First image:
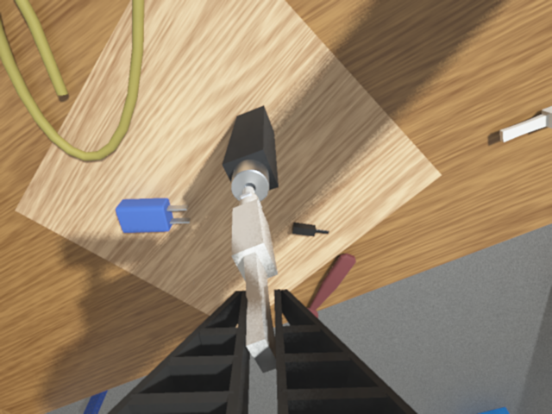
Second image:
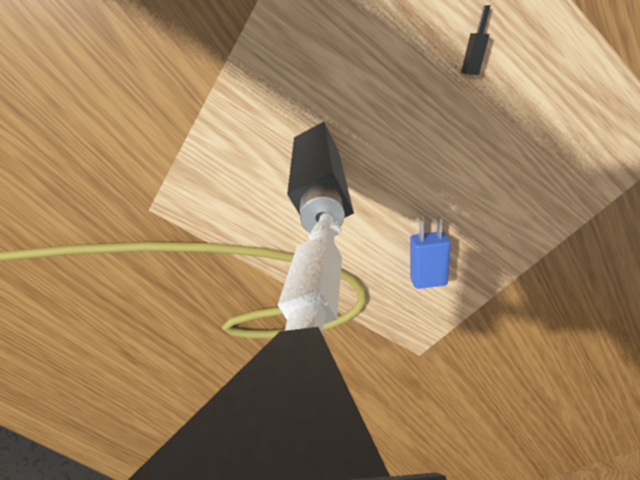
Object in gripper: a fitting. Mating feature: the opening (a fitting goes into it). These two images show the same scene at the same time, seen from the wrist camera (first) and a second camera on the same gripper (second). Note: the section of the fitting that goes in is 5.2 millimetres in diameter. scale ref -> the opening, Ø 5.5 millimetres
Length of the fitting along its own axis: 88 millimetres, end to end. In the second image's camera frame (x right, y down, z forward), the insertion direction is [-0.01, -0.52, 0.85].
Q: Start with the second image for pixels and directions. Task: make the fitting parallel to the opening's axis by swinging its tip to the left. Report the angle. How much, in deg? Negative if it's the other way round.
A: 7
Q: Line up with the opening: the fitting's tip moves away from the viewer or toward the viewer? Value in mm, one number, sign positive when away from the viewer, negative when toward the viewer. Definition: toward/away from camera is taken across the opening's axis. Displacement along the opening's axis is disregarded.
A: -1
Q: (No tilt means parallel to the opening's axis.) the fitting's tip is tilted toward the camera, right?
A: no
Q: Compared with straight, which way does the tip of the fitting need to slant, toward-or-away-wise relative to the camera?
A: Toward the camera
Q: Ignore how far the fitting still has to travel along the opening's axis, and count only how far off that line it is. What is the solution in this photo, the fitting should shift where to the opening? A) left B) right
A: A
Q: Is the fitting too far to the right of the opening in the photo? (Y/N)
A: Y
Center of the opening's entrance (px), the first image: (249, 187)
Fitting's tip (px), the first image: (248, 191)
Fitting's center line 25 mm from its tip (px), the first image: (250, 215)
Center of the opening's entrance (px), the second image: (322, 217)
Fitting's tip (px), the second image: (326, 219)
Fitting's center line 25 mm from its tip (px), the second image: (320, 249)
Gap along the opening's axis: 1 mm
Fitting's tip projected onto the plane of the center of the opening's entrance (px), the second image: (326, 218)
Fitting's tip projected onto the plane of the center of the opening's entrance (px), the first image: (248, 190)
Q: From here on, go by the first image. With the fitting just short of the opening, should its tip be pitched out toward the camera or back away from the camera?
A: Out toward the camera
